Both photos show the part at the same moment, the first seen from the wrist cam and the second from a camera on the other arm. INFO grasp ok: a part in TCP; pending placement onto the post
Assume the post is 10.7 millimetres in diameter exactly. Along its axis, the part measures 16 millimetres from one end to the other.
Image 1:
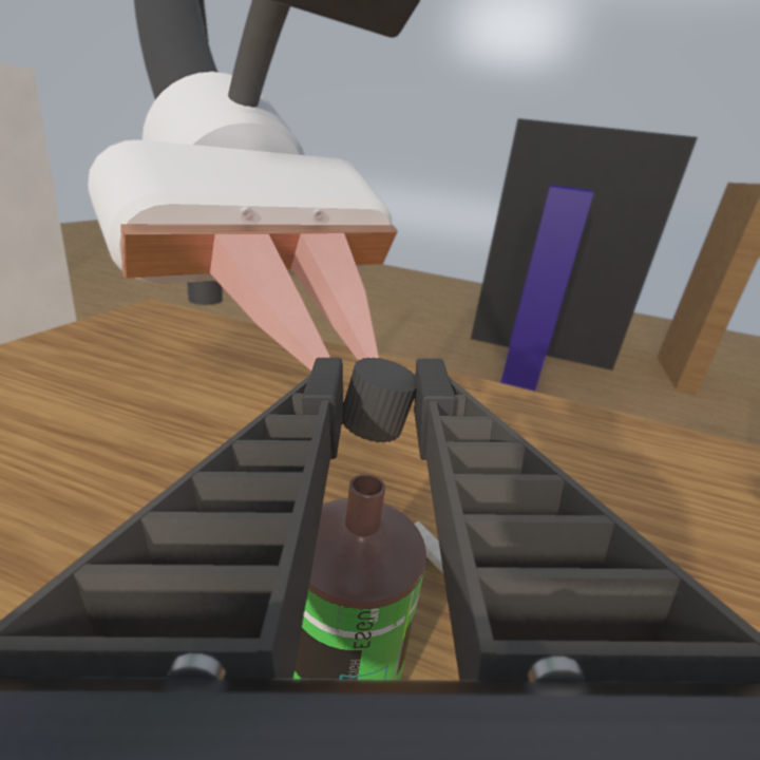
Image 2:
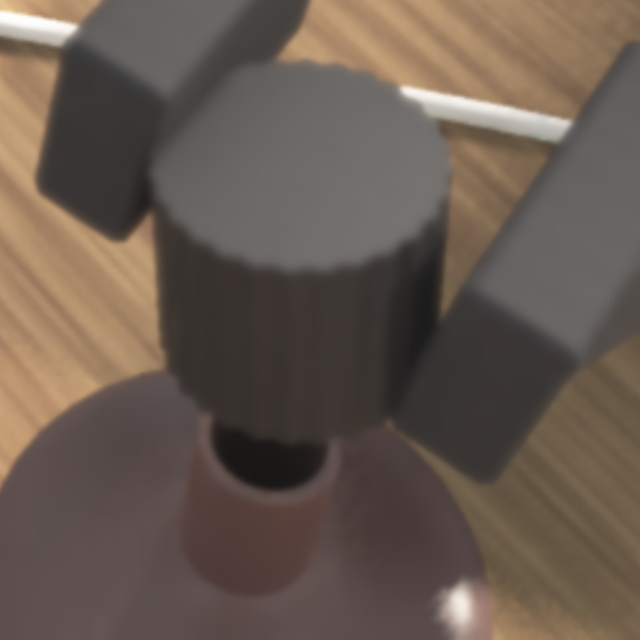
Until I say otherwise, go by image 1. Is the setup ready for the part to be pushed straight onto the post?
No. Tilt the part's rear end 9 degrees to the left, pivoting on its lower end. Move the part 1.3 mm to the right and 3.2 mm toward the viewer. Then push it straight on.
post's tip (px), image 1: (367, 485)
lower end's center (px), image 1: (370, 422)
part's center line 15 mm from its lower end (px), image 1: (386, 377)
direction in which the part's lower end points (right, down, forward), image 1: [-0.28, 0.85, 0.44]
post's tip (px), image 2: (269, 438)
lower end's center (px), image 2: (296, 332)
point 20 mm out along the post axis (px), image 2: (307, 283)
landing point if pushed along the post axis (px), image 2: (260, 478)
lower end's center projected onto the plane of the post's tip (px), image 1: (363, 477)
